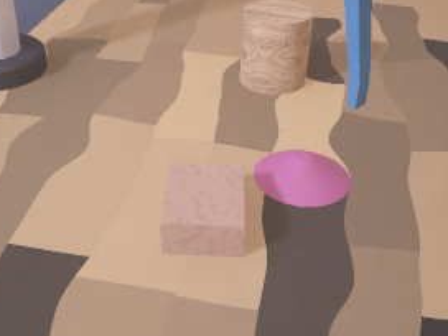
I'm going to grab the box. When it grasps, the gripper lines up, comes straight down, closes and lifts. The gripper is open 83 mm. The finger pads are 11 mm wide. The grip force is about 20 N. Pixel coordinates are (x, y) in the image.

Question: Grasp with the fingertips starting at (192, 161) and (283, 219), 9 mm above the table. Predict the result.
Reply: It slips out as the fingers close.
